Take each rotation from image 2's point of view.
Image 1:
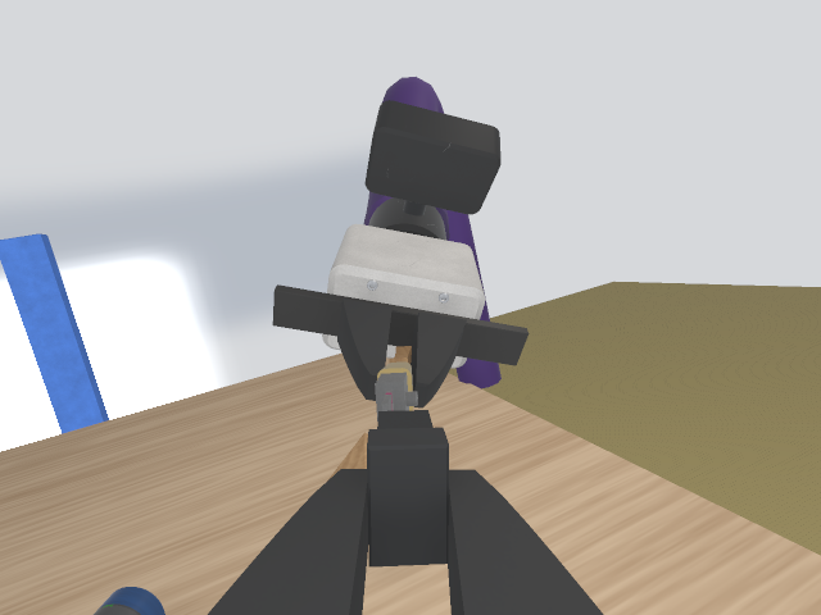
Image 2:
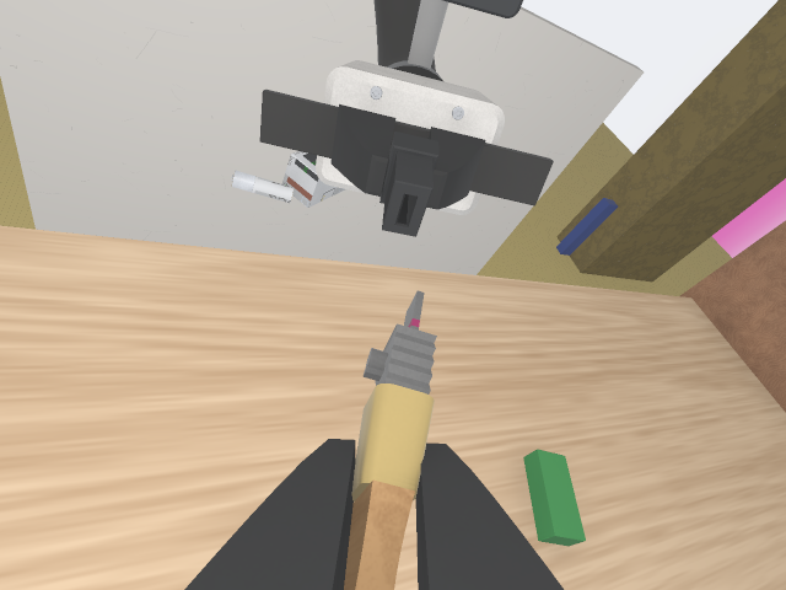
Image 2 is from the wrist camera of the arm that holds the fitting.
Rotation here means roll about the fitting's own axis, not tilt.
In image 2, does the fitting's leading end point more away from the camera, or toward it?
away
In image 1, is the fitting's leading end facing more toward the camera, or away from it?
toward
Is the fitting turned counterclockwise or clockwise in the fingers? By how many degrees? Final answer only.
14 degrees clockwise
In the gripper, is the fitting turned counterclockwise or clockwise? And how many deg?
14 degrees clockwise
